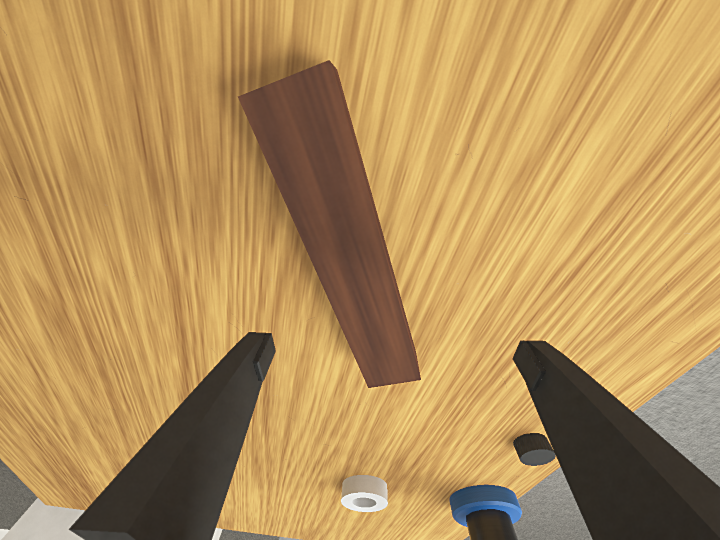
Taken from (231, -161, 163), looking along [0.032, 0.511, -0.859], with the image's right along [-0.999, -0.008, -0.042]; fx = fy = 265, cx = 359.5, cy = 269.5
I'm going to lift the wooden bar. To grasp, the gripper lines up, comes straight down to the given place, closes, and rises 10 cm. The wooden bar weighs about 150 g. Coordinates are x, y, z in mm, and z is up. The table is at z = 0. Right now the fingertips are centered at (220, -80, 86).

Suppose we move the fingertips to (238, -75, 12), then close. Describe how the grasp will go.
It's held firmly, and lifts cleanly.

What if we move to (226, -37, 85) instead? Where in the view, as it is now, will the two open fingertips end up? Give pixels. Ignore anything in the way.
(276, 401) and (473, 409)

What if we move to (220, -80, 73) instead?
(283, 320) and (501, 326)

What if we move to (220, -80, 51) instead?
(295, 292) and (483, 296)

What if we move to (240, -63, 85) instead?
(237, 364) and (455, 371)
